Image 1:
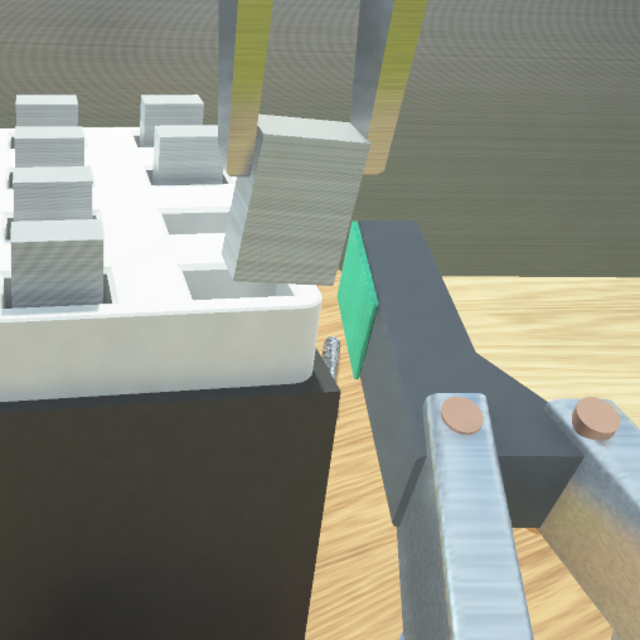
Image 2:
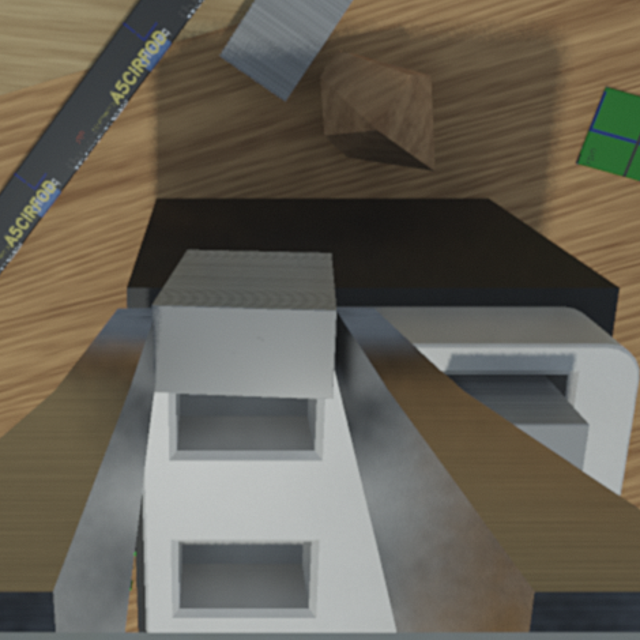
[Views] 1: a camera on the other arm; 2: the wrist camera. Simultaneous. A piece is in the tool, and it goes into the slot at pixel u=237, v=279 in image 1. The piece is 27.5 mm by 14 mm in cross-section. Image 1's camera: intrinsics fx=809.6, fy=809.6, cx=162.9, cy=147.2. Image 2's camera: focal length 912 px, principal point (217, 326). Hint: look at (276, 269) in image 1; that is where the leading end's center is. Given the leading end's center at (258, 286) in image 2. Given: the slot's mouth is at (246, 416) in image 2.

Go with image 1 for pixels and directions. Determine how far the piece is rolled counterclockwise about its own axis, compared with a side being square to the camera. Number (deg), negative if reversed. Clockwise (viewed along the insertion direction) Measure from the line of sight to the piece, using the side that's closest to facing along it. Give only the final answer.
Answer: 23
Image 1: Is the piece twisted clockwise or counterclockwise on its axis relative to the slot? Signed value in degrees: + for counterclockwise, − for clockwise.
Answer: 0
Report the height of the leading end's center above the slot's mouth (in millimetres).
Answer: 25.2 mm
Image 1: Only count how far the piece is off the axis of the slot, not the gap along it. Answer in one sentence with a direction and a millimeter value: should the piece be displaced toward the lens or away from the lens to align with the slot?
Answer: It should be displaced 37.5 mm away from the lens.
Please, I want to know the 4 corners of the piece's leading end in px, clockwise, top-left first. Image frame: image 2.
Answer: (187, 249), (331, 253), (328, 323), (188, 319)
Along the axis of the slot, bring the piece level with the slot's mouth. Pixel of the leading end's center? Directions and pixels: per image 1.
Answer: (267, 349)
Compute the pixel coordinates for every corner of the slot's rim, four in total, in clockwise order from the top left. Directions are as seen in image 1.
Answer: (182, 266), (278, 262), (296, 292), (193, 297)
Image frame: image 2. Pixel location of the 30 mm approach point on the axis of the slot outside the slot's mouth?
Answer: (250, 478)
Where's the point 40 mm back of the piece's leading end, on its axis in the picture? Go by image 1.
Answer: (308, 131)
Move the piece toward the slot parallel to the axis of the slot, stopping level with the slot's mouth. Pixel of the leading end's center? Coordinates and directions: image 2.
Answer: (253, 254)
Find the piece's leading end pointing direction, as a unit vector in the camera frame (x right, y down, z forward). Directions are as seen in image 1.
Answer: [-0.15, 0.92, 0.37]
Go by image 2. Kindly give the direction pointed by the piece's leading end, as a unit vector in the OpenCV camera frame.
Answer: [0.10, -0.28, 0.95]
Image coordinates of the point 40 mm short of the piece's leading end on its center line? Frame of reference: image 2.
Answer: (243, 350)
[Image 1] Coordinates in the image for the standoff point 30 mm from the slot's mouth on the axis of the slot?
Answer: (245, 194)
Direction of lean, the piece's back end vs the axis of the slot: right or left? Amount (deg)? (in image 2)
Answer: Left, 5 degrees
